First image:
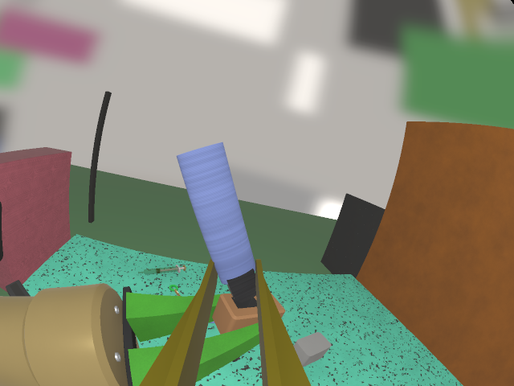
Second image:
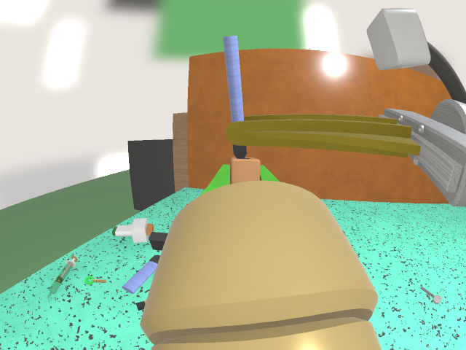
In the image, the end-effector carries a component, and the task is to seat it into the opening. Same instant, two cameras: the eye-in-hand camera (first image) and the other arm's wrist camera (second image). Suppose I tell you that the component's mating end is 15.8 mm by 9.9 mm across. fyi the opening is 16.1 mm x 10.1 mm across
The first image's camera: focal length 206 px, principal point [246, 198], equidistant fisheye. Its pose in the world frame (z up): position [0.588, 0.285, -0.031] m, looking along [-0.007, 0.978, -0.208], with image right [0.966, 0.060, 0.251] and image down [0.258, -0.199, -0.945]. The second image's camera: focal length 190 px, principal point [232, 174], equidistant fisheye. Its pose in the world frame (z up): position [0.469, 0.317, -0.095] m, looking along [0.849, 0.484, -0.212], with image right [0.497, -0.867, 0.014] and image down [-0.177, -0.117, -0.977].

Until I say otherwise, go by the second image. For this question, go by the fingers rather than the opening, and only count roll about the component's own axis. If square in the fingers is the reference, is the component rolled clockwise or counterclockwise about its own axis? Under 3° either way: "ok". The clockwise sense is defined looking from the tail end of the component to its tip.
counterclockwise
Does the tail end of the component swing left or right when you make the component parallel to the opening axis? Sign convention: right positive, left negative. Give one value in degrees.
4
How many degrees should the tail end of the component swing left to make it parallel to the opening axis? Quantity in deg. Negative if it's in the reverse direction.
-4
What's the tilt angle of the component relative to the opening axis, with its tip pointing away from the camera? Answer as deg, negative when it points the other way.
33
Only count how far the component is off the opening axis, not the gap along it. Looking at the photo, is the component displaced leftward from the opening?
Yes
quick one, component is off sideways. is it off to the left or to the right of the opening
to the left
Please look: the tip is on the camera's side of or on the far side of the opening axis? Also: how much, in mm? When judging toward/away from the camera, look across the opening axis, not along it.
far side, 0.1 mm
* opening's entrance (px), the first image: [246, 301]
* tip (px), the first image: [246, 296]
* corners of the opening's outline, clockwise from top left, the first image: [231, 297], [253, 295], [260, 306], [238, 308]
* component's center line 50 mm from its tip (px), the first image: [222, 226]
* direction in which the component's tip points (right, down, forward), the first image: [0.23, 0.92, 0.32]
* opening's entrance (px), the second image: [242, 158]
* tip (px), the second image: [240, 154]
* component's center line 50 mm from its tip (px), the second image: [235, 93]
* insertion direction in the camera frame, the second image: [-0.02, 0.99, 0.13]
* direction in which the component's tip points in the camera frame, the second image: [0.09, 0.76, 0.65]
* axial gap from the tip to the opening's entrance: 3.0 mm
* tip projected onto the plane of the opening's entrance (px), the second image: [240, 158]
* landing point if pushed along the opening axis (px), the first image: [244, 300]
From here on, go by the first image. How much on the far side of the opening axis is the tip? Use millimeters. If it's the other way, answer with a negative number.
1.5
